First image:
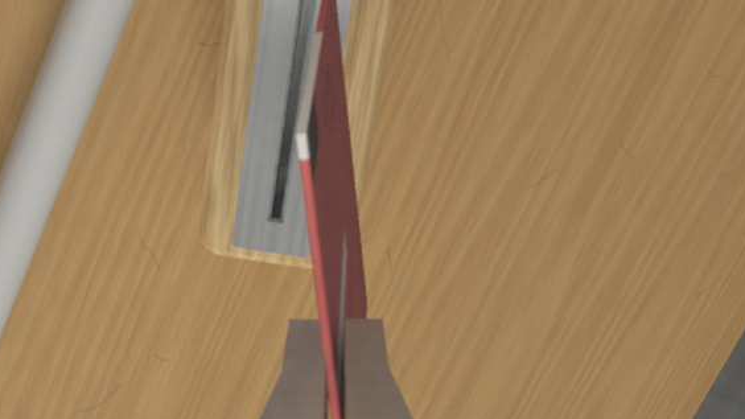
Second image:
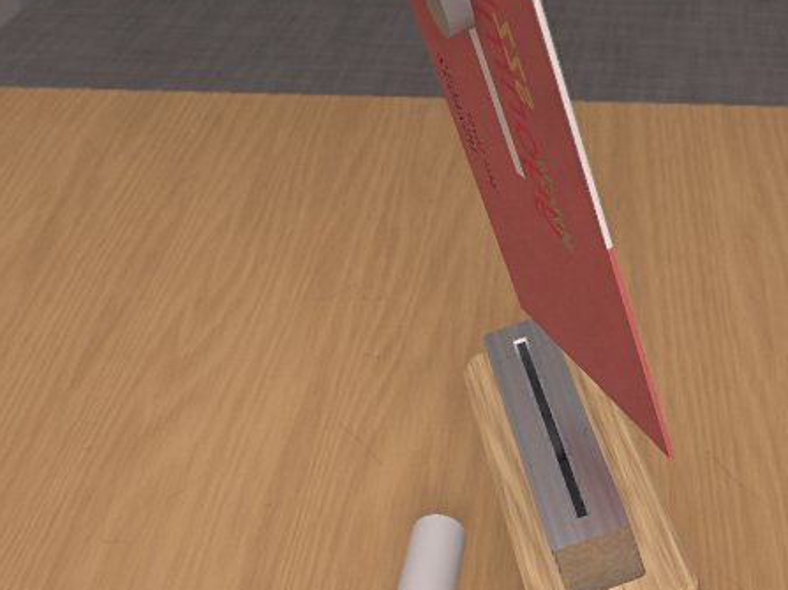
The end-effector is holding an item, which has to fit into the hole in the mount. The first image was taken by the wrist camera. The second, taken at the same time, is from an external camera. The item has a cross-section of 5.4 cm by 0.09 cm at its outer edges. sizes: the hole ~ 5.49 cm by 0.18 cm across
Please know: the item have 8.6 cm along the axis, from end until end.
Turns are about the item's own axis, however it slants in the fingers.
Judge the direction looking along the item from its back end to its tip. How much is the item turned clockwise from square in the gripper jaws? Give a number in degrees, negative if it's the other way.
-5

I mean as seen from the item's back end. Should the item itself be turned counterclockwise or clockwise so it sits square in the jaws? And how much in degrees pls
Clockwise, 5 deg

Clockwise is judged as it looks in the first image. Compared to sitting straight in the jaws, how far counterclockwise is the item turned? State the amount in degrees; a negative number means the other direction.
5
